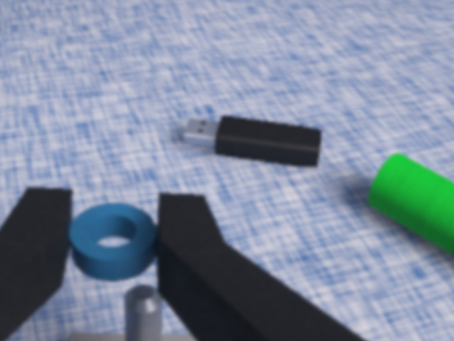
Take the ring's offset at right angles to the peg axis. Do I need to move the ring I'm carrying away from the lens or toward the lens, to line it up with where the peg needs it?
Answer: I need to move it toward the lens.

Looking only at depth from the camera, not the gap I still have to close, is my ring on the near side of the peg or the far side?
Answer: It's on the far side.

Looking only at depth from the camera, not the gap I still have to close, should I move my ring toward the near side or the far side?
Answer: Toward the near side.

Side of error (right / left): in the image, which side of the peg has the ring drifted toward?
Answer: Left
